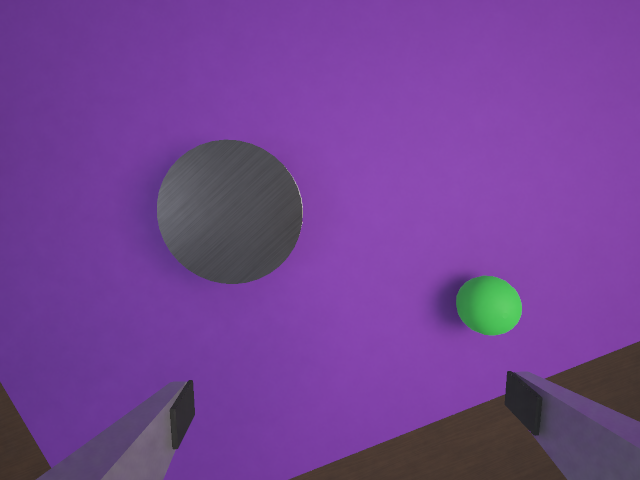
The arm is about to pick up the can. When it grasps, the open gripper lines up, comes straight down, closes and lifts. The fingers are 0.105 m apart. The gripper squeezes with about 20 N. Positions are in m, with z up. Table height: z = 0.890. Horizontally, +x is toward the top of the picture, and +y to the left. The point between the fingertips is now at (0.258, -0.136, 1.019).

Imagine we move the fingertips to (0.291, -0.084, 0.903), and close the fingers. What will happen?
It's held firmly, and lifts cleanly.
